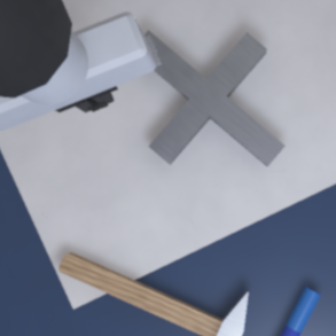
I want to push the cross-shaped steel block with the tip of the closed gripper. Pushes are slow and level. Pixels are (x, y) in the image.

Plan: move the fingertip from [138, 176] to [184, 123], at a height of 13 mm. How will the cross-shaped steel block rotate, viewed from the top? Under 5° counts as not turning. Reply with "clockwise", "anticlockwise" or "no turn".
no turn
